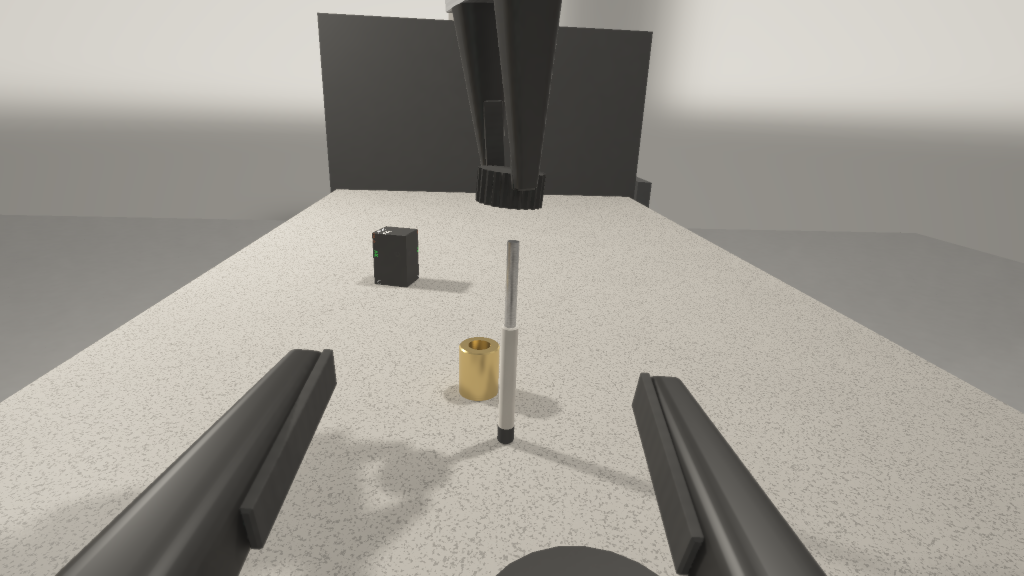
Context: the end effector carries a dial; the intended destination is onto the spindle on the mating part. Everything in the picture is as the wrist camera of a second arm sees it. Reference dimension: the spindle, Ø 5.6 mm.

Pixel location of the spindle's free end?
(513, 241)
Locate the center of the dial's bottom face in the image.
(508, 203)
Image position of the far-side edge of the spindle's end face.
(513, 239)
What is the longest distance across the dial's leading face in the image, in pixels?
62 px
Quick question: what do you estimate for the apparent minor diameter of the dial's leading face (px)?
10 px
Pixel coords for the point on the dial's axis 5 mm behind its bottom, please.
(509, 191)
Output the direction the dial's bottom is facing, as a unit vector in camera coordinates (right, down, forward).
[-0.11, 0.94, 0.32]
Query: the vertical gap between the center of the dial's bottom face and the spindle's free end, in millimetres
17 mm
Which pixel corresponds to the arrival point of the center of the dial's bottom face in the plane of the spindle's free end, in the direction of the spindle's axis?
(507, 241)
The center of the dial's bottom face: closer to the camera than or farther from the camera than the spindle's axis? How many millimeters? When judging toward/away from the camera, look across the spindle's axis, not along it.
0 mm
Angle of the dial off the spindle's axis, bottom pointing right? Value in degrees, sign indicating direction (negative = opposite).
-4
